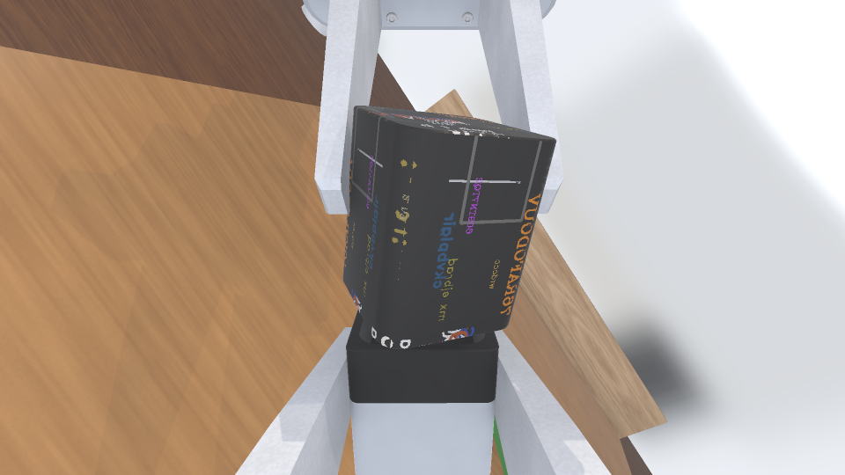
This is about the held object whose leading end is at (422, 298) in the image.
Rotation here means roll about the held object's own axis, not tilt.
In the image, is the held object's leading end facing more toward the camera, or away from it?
away
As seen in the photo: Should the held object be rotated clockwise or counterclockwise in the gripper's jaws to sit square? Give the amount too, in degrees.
clockwise, 25 degrees
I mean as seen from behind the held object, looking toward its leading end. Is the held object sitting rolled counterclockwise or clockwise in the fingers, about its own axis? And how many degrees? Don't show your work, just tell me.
counterclockwise, 25 degrees
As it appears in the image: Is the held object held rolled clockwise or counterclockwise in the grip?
counterclockwise
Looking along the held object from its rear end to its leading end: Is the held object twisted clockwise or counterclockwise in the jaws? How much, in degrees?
counterclockwise, 25 degrees
